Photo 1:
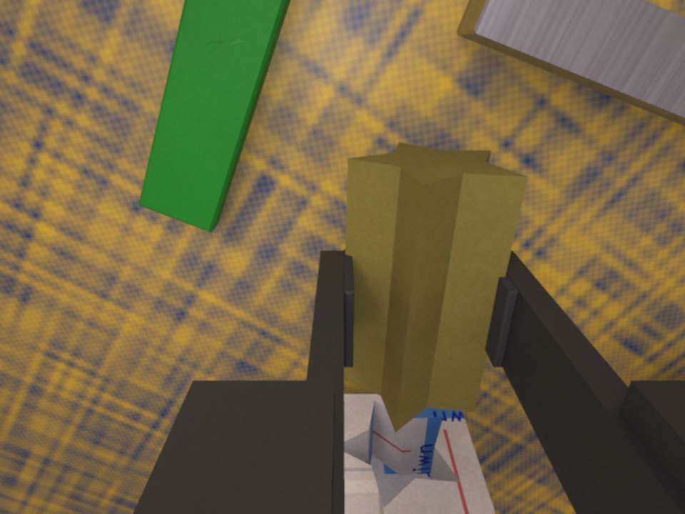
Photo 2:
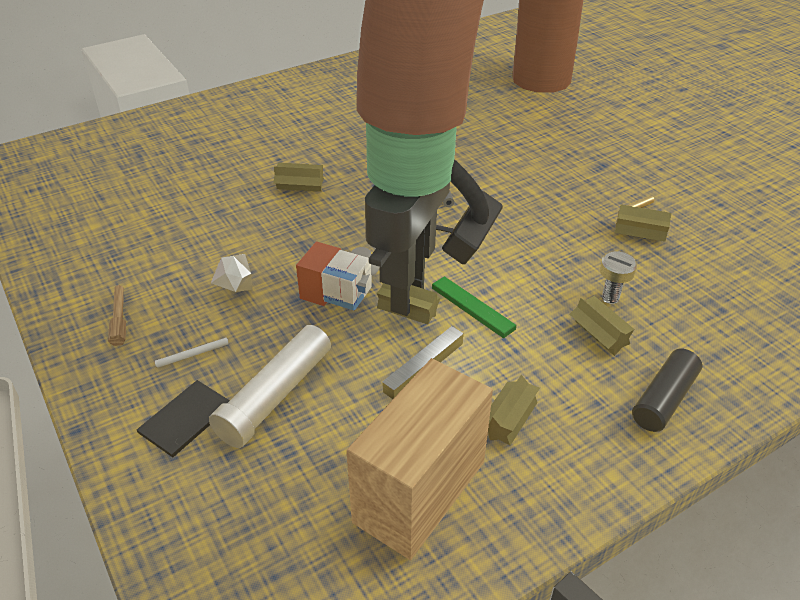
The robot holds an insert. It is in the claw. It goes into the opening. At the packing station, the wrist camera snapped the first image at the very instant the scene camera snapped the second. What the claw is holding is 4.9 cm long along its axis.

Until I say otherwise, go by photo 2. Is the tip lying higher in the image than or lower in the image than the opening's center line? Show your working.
Tip at (382, 292), opening at (362, 284)
Gap along the axis ≈ 20.5 mm
Pushed straight in, it lands at (361, 286)
Its miss has a component of 1.6 px down in the image
Scale that way ≈ 1.12 px/mm
Offset = 1.6 / 1.12 = 1.4 mm
So: lower
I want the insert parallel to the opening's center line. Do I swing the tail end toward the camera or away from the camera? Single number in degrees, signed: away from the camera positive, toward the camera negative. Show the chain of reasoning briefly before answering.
If it were straight, the insert would be seen about 71° from end-on
It's seen about 70° from end-on
Its tail end leans 71 - 70 = 1° toward the camera, so its tip points away from the camera
So: 1
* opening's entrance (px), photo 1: (398, 446)
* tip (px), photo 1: (408, 380)
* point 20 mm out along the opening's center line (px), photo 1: (404, 384)
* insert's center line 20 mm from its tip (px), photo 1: (418, 304)
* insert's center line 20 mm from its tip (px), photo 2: (403, 298)
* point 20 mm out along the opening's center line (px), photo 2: (382, 290)
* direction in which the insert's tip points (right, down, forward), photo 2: [-0.90, -0.29, 0.32]
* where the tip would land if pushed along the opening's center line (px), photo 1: (402, 443)
